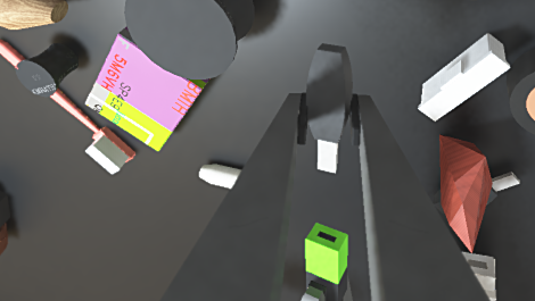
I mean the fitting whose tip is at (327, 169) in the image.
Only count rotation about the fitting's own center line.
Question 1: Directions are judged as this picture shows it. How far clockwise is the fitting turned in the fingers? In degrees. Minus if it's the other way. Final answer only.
+17

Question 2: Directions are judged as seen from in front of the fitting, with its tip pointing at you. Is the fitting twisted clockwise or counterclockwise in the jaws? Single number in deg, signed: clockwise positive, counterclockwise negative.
-17

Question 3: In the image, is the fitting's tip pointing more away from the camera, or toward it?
Away

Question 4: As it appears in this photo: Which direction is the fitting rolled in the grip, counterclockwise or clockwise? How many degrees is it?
17° clockwise

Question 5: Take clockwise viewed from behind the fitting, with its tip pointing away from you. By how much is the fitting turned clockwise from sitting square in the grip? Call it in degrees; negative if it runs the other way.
+17
